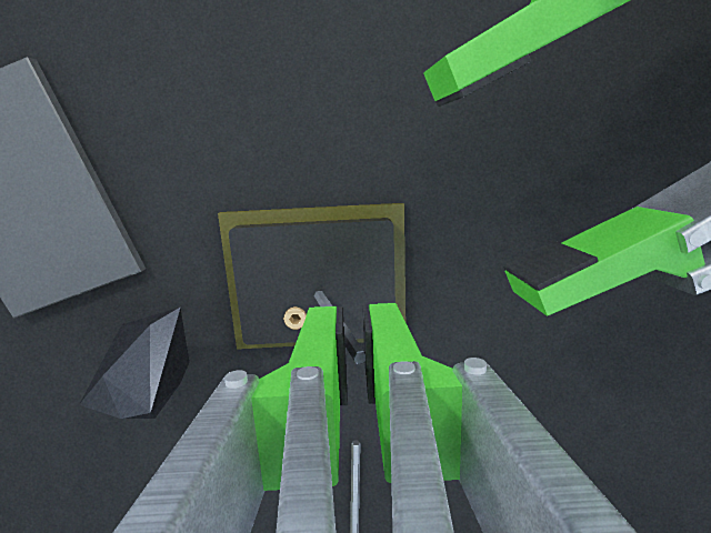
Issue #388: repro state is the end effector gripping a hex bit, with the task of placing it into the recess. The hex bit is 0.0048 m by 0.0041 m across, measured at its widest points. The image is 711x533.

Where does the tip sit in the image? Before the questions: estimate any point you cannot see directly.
(319, 295)

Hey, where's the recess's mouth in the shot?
(295, 319)

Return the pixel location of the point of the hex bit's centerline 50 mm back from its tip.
(348, 339)

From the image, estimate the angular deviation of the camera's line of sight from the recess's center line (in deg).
24.0°

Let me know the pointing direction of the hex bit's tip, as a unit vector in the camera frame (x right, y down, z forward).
[-0.28, -0.24, 0.93]

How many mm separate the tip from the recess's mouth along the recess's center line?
1.9 mm

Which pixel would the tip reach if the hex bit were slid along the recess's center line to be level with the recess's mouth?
(319, 293)

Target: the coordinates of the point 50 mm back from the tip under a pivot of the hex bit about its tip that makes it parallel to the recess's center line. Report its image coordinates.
(310, 346)

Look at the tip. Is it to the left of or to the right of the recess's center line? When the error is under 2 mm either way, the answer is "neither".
right

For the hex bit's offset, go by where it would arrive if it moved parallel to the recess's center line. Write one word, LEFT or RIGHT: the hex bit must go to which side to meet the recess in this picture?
LEFT

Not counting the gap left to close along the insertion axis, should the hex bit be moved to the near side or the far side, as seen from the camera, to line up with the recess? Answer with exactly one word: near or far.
far

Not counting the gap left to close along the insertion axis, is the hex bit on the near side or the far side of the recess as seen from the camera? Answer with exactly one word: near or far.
near

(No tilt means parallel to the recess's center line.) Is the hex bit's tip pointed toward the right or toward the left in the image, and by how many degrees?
Toward the left, 13.7°

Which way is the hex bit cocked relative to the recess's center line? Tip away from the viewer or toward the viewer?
away

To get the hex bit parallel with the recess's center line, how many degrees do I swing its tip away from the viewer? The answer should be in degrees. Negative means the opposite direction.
-5.5

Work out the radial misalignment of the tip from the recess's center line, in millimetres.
16.8 mm
